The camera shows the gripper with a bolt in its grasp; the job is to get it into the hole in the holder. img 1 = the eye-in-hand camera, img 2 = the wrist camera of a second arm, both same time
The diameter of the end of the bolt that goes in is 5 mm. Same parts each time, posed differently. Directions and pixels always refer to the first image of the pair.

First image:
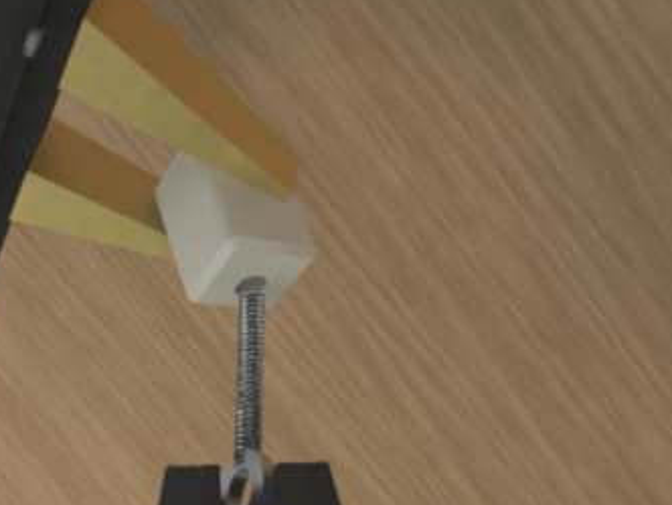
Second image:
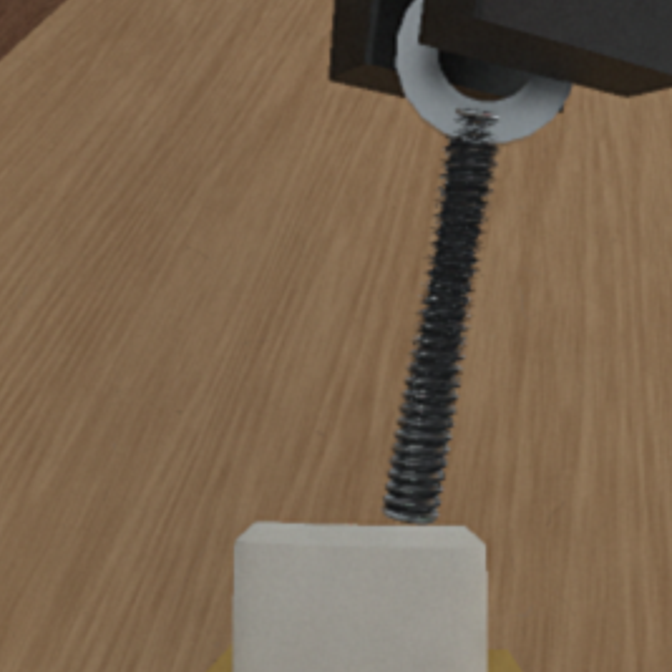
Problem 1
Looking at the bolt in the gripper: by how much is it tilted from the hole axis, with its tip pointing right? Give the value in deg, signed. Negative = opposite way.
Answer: +18
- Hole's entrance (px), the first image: x=250, y=286
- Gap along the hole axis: 0.8 mm

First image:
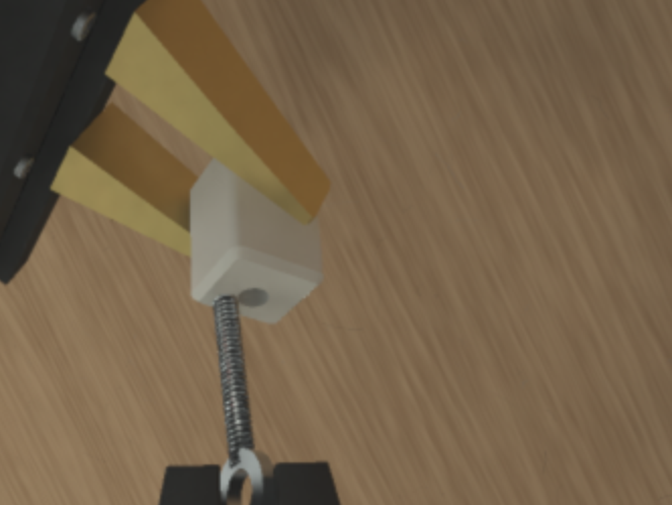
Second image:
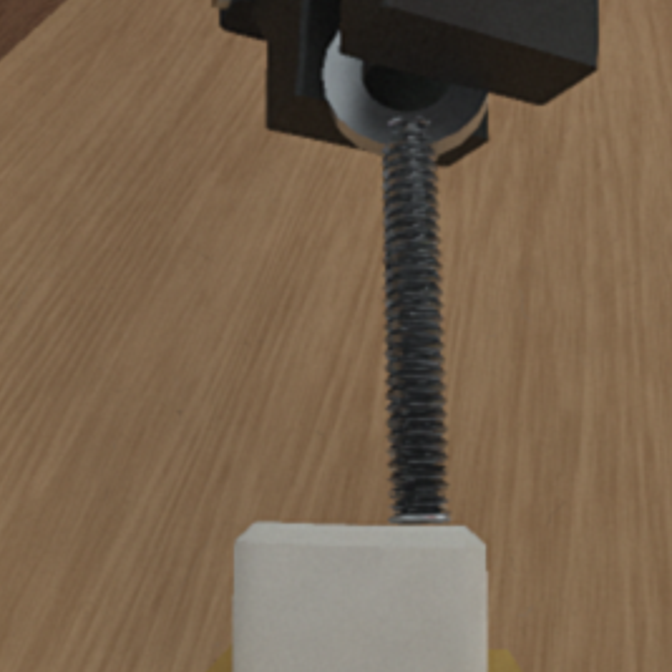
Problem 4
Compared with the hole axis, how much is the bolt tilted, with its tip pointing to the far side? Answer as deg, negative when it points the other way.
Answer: 0
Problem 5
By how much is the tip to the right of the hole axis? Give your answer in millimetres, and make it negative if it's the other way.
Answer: -5.4
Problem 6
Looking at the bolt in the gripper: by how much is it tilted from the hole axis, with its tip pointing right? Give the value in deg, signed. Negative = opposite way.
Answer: -4
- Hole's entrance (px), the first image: x=253, y=297
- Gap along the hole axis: 0.3 mm

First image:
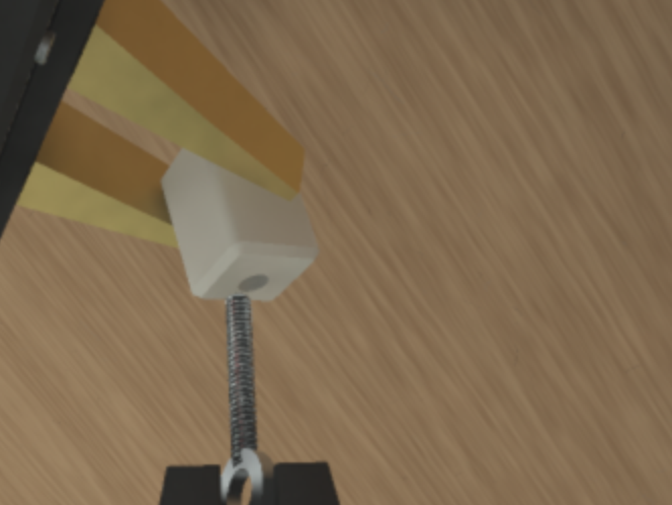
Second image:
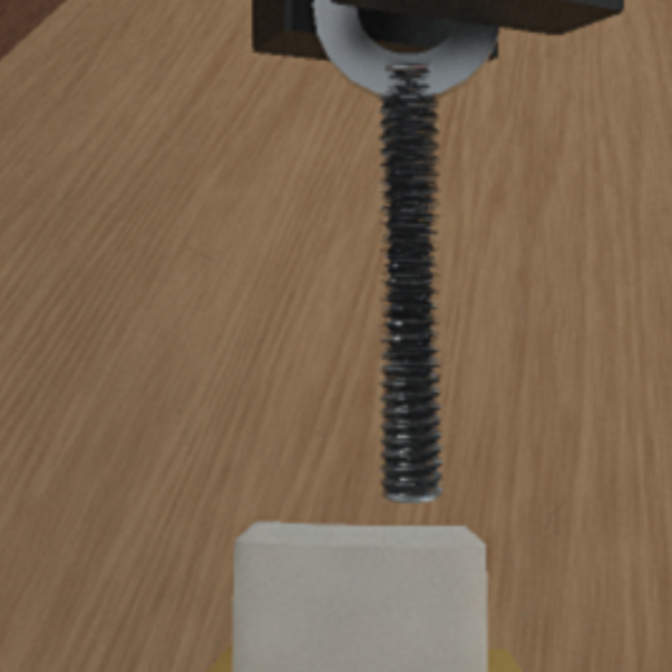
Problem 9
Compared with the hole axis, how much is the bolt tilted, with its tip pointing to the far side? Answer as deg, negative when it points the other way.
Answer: +10
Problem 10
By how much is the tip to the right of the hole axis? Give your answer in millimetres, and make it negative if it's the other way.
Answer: -3.7
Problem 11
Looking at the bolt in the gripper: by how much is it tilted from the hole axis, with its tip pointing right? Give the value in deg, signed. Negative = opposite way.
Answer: +12
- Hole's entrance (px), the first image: x=253, y=283
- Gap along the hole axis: 2.4 mm
